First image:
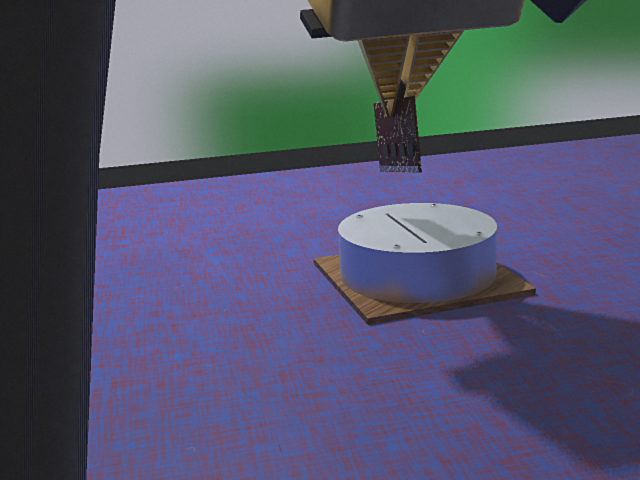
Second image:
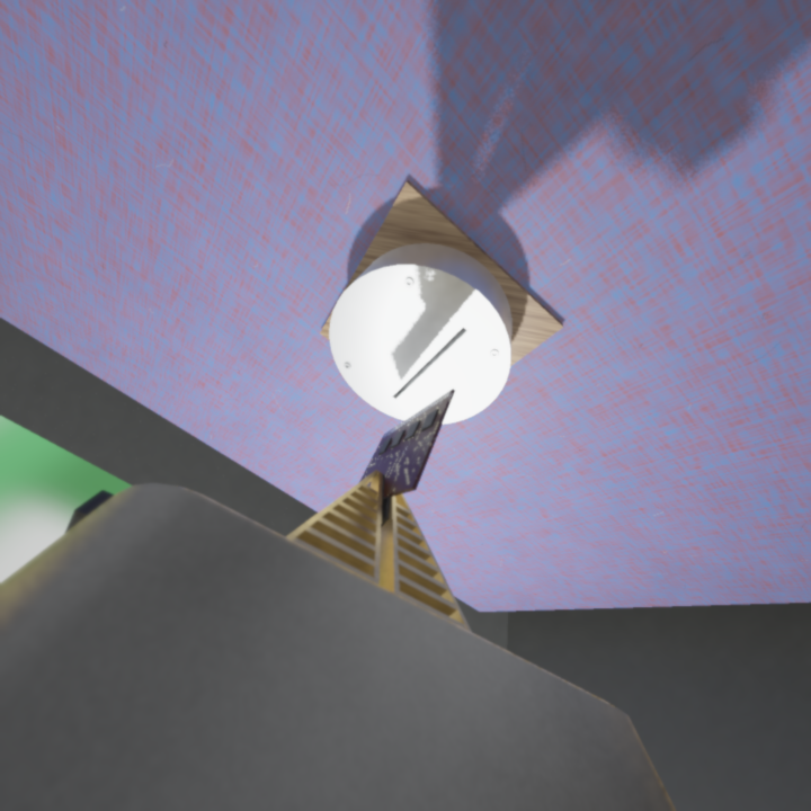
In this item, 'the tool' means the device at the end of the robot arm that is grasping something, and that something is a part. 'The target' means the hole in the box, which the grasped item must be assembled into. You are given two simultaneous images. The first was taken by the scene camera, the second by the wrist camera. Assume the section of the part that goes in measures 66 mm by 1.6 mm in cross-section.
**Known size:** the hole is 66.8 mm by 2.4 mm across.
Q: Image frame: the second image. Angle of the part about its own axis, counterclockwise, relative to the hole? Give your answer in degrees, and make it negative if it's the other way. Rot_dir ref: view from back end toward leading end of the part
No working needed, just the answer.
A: 1
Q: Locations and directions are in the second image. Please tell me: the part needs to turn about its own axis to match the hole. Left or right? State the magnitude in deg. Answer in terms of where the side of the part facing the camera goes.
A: 1° right
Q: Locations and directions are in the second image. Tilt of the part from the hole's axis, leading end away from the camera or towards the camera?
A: towards
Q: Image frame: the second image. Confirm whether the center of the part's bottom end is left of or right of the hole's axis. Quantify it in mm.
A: 3.0 mm right
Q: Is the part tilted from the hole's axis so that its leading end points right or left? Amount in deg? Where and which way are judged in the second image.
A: 5° right
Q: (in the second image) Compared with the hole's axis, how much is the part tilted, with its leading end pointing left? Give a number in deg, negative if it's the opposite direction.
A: -5
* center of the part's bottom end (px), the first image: [399, 171]
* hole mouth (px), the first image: [405, 227]
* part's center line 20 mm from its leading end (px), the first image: [396, 140]
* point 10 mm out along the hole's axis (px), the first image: [405, 212]
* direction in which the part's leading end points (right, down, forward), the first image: [0.11, 0.99, 0.12]
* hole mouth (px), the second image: [425, 367]
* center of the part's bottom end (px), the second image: [414, 415]
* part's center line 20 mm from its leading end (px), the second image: [398, 449]
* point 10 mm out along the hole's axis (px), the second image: [421, 378]
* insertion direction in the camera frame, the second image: [0.26, -0.66, 0.70]
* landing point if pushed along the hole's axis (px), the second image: [429, 370]
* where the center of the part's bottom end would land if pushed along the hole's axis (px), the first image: [401, 227]
